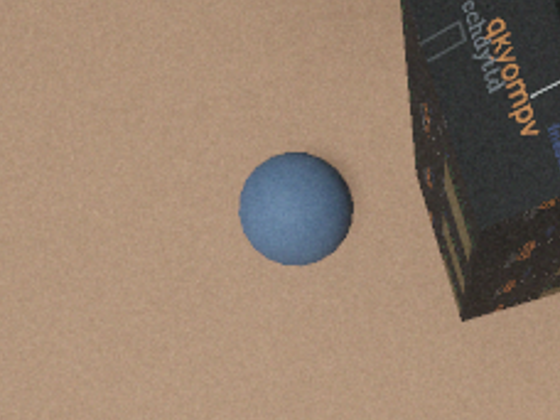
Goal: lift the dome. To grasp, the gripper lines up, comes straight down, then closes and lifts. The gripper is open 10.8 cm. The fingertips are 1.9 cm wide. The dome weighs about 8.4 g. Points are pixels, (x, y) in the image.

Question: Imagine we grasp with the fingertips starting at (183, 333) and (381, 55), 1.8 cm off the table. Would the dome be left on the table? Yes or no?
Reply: Yes
